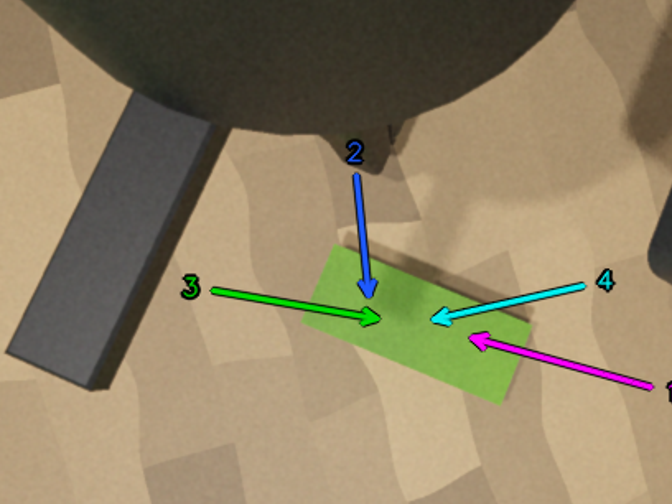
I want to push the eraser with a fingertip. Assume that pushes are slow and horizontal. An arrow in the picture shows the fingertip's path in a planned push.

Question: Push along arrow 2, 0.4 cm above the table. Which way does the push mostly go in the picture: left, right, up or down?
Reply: down

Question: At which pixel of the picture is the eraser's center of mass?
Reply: (416, 324)

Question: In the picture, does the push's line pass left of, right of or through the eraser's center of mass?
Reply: Left of it

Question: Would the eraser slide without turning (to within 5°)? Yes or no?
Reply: No
